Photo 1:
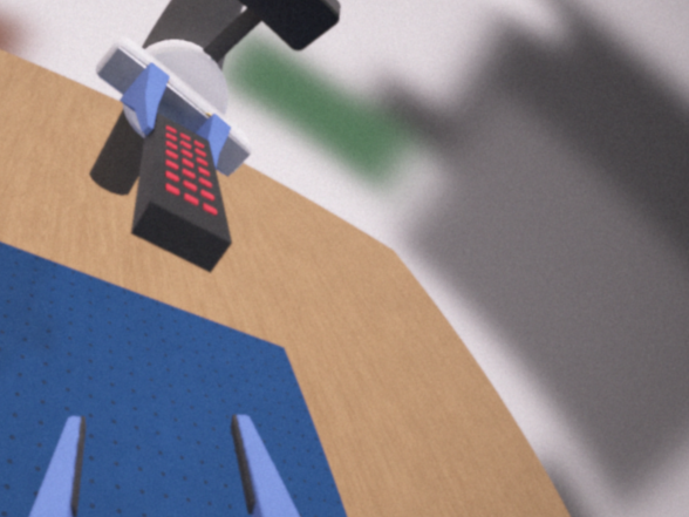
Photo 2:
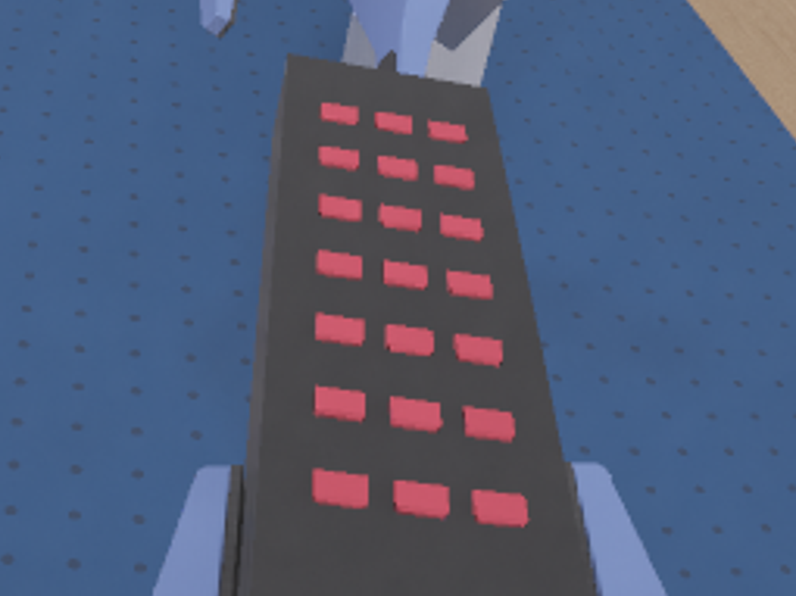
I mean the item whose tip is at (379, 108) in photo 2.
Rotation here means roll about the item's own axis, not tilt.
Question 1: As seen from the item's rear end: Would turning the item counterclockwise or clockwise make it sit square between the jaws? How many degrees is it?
11° counterclockwise
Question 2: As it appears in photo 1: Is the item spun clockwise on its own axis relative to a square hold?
no
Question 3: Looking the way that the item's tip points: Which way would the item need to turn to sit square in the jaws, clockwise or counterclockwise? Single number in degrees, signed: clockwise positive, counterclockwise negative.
-11
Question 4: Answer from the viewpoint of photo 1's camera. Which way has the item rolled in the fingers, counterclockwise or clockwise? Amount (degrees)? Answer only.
11° counterclockwise
